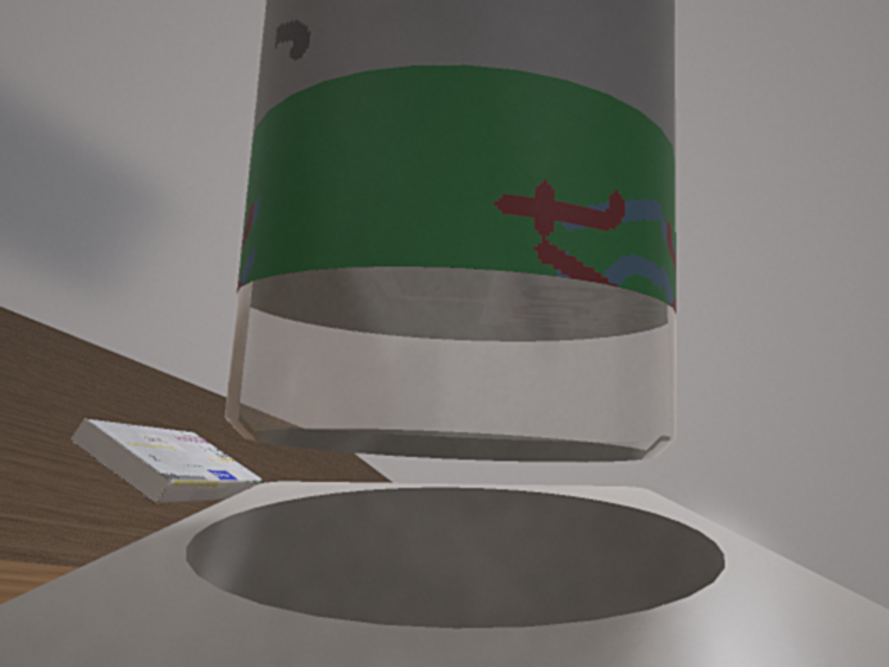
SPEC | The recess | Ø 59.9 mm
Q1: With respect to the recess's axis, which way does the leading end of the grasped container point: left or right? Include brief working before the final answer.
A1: Leading end at [450, 440]
50 mm back along its center line: [467, 82]
If it were straight, that would be at [455, 77]
The difference has a component of 11.8 px right
At about 7.09 px/mm, that's 11.8 / 7.09 = 1.7 mm
Its back end leans asin(1.7 / 50) = 2° that way, so its leading end points left
Answer: Left
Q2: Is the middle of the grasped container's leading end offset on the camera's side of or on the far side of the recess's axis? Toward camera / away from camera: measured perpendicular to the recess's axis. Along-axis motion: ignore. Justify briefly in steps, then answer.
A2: Leading end at [450, 440], recess at [455, 527]
Gap along the axis ≈ 10.2 mm
Pushed straight in, it lands at [448, 521]
Its miss has a component of 6.0 px away from the camera
Scale that way ≈ 1.84 px/mm
Offset = 6.0 / 1.84 = 3.3 mm
Answer: Far side
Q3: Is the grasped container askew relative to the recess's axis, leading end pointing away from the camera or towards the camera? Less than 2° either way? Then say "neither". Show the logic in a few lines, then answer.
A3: If it were straight, the grasped container would be seen about 85° from end-on
It's seen about 86° from end-on
Its back end leans 86 - 85 = 1° away from the camera, so its leading end points towards the camera
Answer: neither
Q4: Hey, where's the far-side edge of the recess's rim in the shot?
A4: [454, 487]
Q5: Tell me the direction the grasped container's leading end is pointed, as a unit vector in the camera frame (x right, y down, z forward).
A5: [-0.05, 0.99, -0.13]
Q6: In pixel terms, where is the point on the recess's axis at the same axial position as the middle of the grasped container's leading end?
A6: [456, 443]
